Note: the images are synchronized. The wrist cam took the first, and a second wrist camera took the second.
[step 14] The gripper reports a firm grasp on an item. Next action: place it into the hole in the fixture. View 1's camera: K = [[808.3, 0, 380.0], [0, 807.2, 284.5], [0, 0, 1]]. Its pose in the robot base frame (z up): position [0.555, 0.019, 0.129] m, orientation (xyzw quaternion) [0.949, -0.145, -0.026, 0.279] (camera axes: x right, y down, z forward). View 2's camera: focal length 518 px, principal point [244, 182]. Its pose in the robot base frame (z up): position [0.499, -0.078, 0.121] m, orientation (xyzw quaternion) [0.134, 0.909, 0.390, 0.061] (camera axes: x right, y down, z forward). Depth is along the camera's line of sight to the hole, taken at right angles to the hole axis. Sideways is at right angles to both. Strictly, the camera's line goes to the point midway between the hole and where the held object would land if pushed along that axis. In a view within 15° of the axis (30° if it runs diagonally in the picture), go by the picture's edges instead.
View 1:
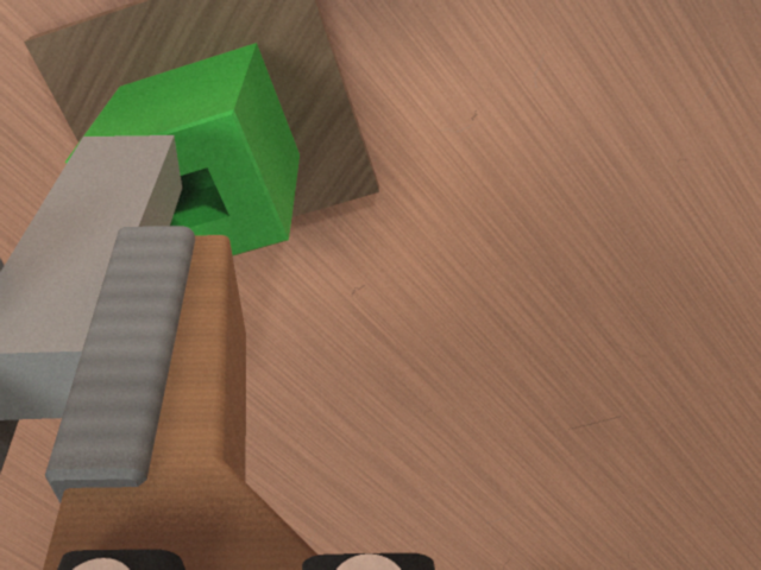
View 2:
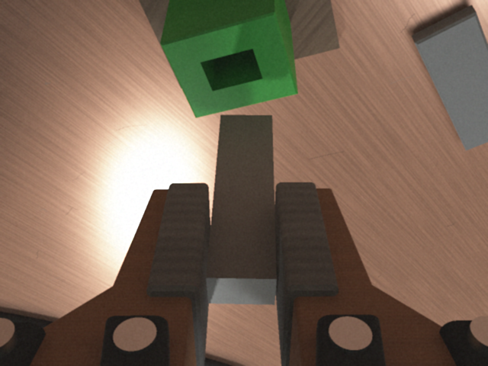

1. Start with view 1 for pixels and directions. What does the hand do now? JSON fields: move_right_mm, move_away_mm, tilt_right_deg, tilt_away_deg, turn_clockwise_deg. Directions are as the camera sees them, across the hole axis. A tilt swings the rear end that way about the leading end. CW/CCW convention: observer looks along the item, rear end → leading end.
{"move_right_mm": 7.1, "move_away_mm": 6.4, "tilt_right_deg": -2, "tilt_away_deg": -1, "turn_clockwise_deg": -17}
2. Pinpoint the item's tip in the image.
[133, 162]
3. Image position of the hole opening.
[180, 203]
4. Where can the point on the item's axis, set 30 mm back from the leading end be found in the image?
[64, 314]
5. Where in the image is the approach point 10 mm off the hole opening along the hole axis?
[165, 240]
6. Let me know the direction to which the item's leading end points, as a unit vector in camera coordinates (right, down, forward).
[-0.05, -0.57, 0.82]
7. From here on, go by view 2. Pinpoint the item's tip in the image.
[246, 128]
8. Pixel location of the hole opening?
[231, 70]
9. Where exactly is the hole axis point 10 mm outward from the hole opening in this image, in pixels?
[230, 101]
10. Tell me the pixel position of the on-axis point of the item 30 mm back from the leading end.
[242, 242]
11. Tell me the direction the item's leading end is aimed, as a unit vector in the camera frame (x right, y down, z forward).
[0.02, -0.70, 0.71]
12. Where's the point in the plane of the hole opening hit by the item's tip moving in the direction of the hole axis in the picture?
[246, 106]
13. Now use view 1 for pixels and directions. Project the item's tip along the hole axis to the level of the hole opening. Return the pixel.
[146, 139]
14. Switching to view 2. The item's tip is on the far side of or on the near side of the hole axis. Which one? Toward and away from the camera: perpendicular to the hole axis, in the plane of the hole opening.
Far side
